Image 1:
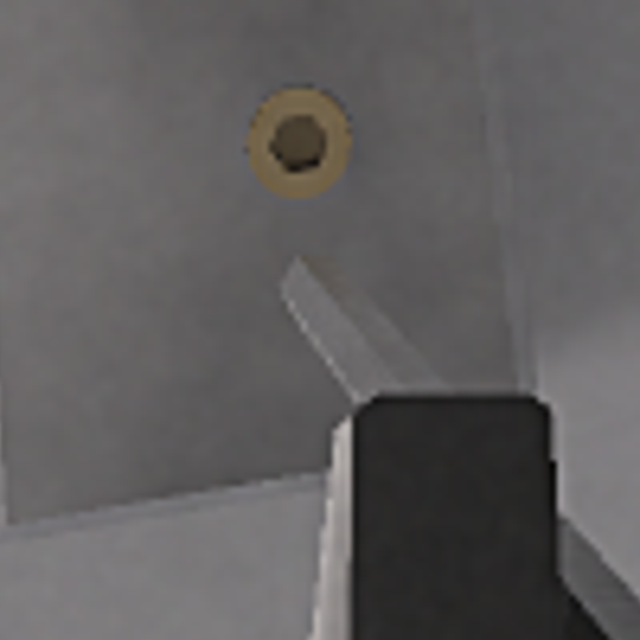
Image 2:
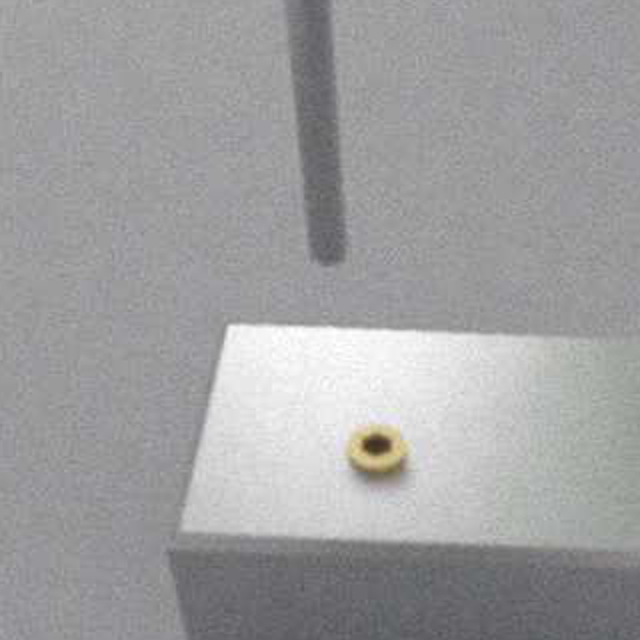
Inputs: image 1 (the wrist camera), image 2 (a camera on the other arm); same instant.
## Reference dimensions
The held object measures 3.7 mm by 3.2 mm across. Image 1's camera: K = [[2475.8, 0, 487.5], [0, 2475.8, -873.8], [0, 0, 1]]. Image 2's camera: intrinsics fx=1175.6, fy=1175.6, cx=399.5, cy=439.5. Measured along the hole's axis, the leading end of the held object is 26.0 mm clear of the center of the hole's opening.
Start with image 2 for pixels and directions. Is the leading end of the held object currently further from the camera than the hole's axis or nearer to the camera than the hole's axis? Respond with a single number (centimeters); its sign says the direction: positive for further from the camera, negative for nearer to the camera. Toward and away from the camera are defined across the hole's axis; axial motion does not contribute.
0.1
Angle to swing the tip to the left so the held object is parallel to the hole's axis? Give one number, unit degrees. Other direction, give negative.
1
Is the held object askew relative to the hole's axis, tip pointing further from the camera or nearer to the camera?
Further
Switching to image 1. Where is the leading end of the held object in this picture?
[311, 285]
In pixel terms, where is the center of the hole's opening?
[299, 143]
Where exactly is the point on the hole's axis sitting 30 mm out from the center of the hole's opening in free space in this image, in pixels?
[308, 217]
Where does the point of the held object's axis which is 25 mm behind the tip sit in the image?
[387, 379]
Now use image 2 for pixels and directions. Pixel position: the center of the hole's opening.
[376, 444]
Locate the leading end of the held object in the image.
[329, 255]
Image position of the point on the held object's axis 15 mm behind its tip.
[318, 129]
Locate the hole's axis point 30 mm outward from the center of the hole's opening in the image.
[371, 223]
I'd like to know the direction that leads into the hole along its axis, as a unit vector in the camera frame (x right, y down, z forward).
[0.00, 0.70, 0.72]
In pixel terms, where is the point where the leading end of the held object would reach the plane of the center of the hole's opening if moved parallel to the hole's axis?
[339, 442]
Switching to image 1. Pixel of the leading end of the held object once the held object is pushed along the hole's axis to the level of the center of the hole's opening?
[303, 210]
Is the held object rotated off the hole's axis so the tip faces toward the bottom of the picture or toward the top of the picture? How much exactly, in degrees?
1 deg down
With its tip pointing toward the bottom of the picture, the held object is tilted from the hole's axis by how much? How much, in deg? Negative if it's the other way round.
1
